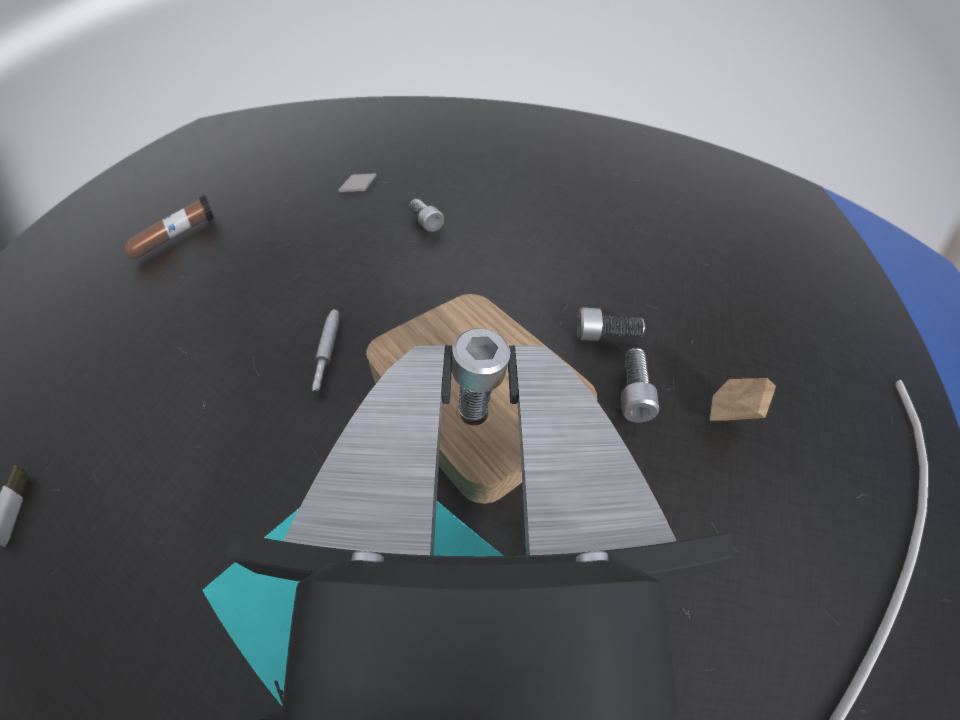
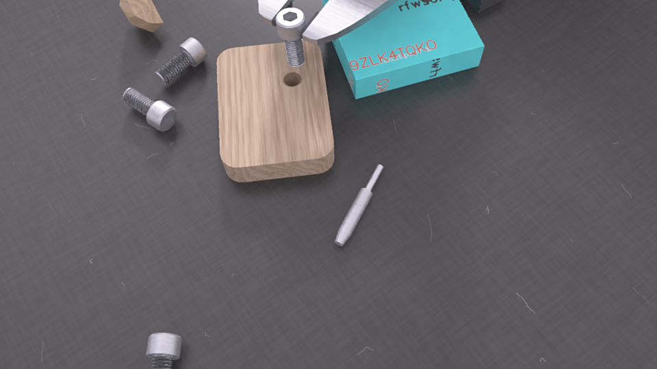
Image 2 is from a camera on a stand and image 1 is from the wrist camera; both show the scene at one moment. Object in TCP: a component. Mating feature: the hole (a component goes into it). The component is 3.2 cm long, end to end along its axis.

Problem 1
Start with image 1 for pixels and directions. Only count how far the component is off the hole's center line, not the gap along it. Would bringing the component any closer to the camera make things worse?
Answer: Yes

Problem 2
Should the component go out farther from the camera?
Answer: Yes

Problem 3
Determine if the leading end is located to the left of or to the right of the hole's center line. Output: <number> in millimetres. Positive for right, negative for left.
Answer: -0.5

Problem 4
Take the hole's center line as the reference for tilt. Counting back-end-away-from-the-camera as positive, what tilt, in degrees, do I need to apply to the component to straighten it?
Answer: 5.4 degrees

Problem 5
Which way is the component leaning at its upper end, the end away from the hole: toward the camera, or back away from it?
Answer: Toward the camera

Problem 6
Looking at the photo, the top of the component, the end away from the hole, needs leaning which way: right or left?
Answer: left

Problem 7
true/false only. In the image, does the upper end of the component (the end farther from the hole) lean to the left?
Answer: false

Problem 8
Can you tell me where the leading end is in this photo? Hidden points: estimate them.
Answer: x=472, y=408

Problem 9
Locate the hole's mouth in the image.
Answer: x=474, y=411

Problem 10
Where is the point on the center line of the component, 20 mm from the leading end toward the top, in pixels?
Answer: x=478, y=373

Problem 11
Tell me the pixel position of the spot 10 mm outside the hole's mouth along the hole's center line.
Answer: x=473, y=394

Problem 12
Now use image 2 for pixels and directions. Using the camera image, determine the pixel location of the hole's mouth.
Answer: x=292, y=77

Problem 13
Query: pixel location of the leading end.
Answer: x=296, y=61

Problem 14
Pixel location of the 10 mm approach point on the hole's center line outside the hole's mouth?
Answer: x=290, y=66

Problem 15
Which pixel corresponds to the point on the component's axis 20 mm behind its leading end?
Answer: x=292, y=34

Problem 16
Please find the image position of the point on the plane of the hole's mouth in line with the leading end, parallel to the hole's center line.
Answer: x=297, y=71

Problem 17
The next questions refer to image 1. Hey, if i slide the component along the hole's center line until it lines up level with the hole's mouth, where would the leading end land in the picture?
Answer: x=473, y=423

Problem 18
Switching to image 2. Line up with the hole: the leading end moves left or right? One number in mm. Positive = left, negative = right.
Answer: 3.5

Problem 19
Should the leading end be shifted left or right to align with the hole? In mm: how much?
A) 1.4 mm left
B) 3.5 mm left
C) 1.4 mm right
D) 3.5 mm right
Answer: B
